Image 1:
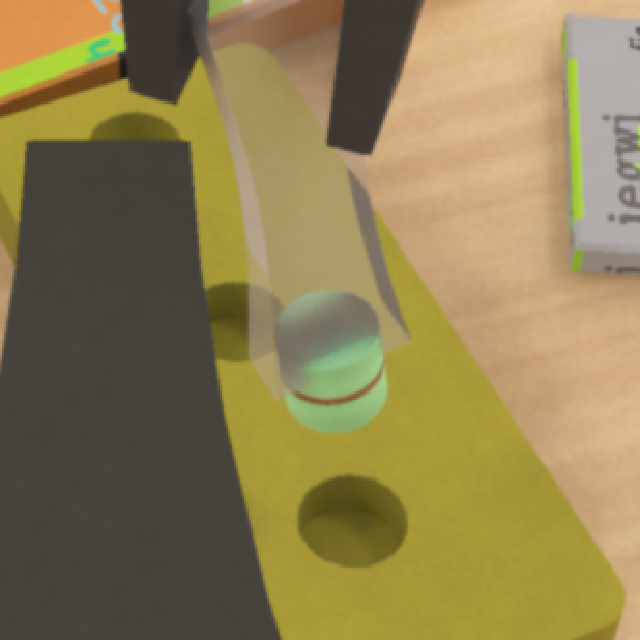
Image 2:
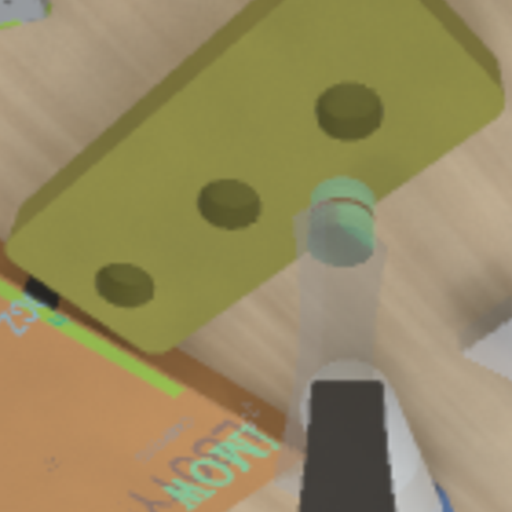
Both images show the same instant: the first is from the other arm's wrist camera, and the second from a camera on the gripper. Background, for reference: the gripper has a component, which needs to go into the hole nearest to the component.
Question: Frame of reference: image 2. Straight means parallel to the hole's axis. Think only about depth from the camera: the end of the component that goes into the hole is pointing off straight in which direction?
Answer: Toward the camera
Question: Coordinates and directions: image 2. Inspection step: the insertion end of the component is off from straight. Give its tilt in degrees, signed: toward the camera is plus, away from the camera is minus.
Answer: 10°
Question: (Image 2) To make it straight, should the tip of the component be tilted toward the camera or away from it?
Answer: The tip should be tilted 10° away from the camera.
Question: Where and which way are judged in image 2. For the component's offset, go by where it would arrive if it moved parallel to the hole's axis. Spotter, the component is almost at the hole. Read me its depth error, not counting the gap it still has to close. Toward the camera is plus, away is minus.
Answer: -3.2 mm
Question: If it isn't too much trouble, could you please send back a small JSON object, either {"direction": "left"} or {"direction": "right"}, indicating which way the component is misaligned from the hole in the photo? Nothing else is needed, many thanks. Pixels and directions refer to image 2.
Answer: {"direction": "left"}
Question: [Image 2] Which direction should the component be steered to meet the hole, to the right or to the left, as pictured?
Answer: It should be steered to the right.
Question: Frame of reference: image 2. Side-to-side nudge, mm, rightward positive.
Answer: 0.9 mm
